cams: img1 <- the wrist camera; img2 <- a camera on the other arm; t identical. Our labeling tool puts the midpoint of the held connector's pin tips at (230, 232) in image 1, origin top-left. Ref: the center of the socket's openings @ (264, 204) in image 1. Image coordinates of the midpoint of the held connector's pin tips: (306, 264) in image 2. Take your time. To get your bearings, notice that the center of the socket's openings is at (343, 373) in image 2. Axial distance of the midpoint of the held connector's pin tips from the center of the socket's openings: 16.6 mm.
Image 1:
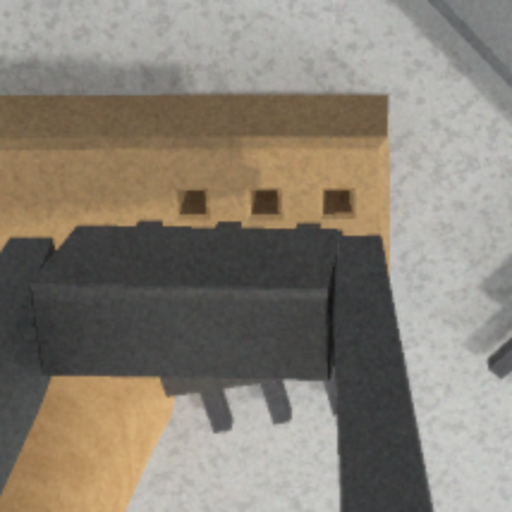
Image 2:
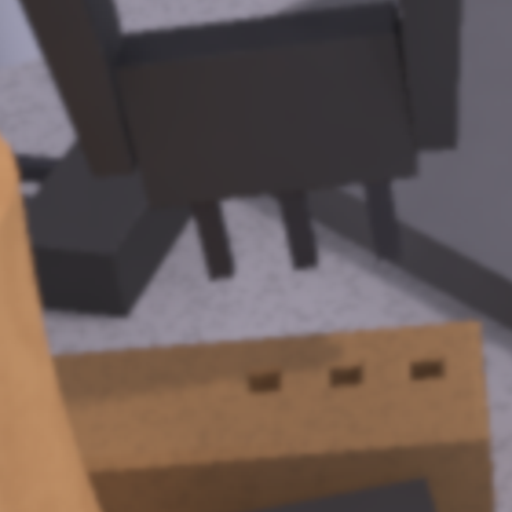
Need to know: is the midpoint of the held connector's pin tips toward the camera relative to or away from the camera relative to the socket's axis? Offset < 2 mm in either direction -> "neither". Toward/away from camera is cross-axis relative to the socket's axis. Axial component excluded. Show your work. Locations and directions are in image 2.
Image 2: leading end at (306, 264), socket at (343, 373)
Image 1: leading end at (230, 232), socket at (264, 204)
Let g be the gap along the axis, d the offset away from image 2's camera, and s the offset to the right in image 2
s ≈ -2.6 mm
In image 2 it looks 16.0 mm out along the axis: 0.79 g + 0.61 d = 16.0
In image 1 it looks 5.2 mm out along the axis: 0.5 g - 0.81 d - 0.29 s = 5.2
Solving: g = 16.6 mm, d = 4.7 mm
=> away
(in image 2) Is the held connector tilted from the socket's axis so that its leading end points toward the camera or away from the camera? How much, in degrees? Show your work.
If it were straight, the held connector would be seen about 55° from end-on
It's seen about 65° from end-on
Its tail end leans 65 - 55 = 10° away from the camera, so its leading end points toward the camera
=> toward, 10°
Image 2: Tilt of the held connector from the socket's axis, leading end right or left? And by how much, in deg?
right, 2°
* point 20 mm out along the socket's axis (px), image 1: (251, 269)
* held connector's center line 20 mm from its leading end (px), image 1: (204, 287)
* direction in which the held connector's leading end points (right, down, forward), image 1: [0.03, -0.39, 0.92]
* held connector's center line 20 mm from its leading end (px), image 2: (278, 132)
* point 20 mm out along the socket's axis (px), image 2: (324, 260)
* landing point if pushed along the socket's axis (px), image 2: (322, 356)
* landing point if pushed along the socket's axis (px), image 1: (243, 180)
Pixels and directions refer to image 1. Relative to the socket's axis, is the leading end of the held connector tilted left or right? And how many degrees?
right, 5°
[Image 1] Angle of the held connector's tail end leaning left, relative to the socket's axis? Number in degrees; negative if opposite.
5
